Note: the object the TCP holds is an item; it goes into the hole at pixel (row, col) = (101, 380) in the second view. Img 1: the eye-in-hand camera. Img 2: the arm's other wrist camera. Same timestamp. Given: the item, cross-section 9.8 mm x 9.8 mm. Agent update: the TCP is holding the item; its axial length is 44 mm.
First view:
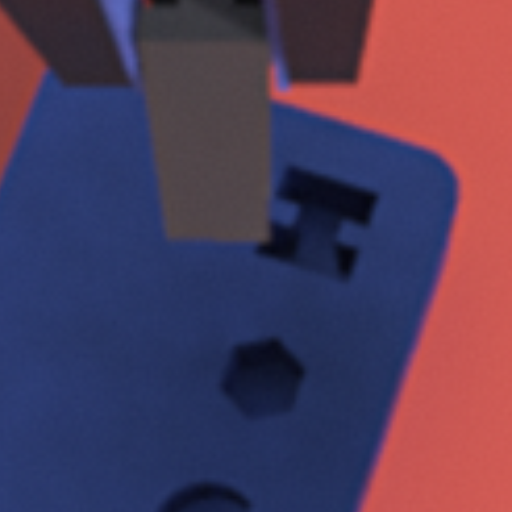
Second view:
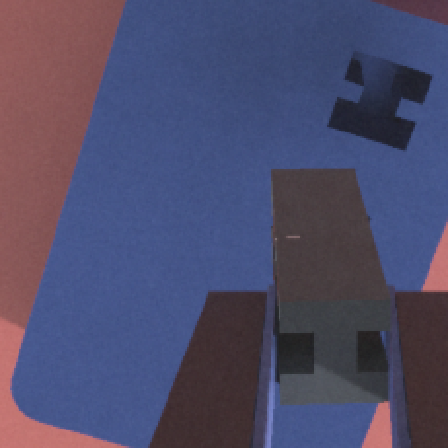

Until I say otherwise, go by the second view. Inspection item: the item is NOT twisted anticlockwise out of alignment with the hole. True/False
False
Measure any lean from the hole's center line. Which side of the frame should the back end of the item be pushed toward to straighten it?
Left
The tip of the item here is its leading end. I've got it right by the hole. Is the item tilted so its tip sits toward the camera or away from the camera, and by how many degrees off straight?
Tip away from the camera, 3°
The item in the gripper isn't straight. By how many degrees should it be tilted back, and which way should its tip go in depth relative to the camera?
3°, tip toward the camera
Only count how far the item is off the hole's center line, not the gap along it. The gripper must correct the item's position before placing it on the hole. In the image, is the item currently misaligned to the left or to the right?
To the left
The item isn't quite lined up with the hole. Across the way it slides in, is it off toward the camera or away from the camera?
away
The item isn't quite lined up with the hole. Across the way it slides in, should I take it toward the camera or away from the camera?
toward
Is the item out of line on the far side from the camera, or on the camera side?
On the far side from the camera, 4.3 mm.
